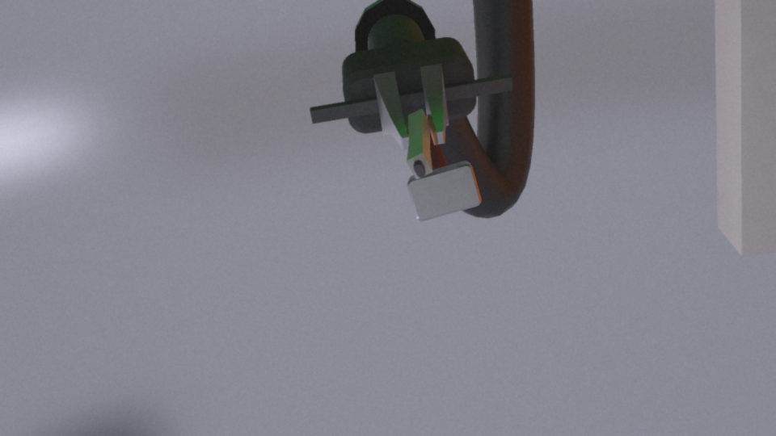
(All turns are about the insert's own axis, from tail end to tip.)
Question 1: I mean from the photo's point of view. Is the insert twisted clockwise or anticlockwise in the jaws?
Anticlockwise
